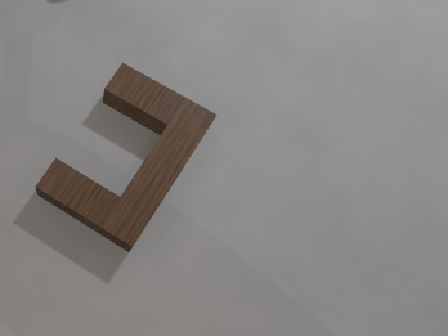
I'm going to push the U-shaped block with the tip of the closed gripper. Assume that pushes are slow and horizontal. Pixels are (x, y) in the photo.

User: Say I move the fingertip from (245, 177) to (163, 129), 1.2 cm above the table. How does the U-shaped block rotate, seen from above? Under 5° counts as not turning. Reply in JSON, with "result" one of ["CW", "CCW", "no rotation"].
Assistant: {"result": "CCW"}
